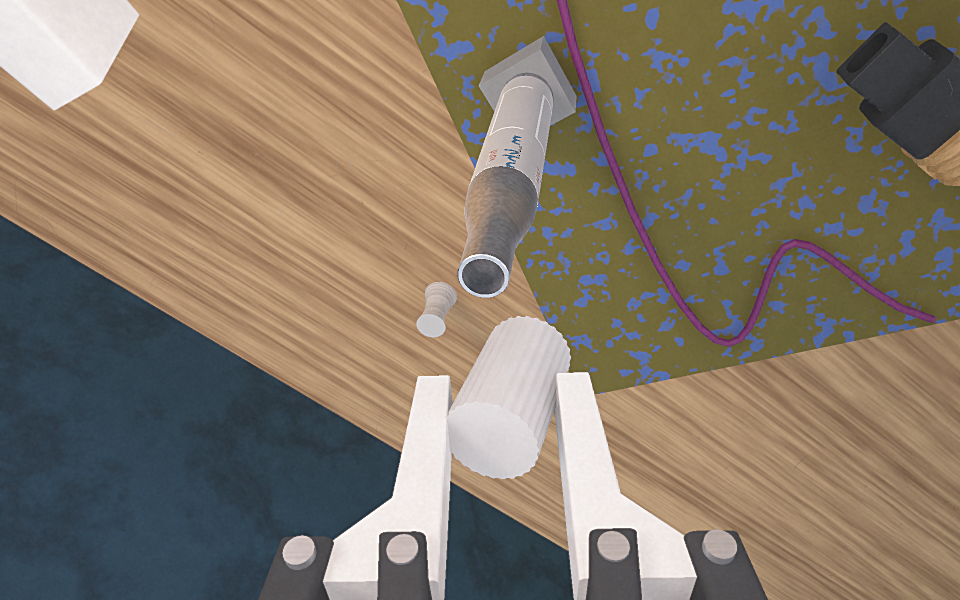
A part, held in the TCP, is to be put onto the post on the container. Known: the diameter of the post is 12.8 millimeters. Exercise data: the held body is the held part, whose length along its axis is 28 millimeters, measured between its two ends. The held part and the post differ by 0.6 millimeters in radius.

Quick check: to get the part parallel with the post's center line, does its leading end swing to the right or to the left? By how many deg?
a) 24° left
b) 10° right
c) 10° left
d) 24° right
c

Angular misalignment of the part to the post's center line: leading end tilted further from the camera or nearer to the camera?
further

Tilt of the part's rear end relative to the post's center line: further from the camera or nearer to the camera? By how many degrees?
nearer, 3°

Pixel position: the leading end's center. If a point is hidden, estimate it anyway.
[529, 352]

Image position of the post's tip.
[483, 277]

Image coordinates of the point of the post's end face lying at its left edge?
[457, 272]

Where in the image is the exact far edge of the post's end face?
[480, 297]

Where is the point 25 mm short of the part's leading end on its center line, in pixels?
[494, 430]

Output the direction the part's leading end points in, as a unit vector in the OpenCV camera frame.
[0.31, -0.50, 0.81]

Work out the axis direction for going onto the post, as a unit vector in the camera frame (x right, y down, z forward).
[0.14, -0.59, 0.80]

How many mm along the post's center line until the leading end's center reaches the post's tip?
25 mm

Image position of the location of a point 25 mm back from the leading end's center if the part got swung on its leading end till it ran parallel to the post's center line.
[517, 441]

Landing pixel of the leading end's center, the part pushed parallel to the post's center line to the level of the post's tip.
[537, 284]
